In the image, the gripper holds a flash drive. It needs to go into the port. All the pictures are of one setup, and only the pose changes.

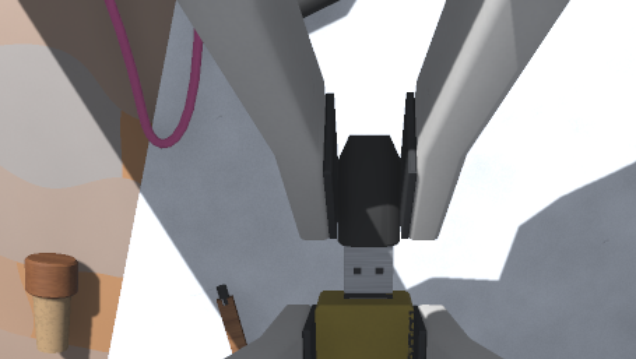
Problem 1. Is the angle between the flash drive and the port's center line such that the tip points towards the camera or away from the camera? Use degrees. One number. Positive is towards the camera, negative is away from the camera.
0
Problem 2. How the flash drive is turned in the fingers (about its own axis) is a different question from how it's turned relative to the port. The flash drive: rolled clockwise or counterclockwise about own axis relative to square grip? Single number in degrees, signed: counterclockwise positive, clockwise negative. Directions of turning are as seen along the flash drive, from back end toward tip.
0
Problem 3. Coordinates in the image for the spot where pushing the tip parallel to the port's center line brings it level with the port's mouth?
[368, 296]

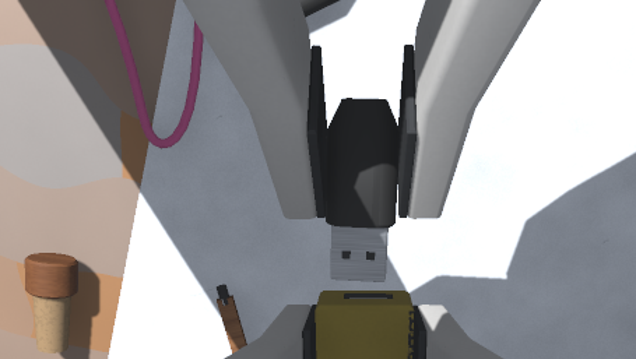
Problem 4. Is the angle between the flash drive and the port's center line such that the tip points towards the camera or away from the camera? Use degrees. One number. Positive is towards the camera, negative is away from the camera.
1
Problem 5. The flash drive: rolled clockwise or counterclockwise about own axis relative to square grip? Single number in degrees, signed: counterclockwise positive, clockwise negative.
-5
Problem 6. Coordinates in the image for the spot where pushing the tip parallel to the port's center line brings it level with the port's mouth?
[358, 314]
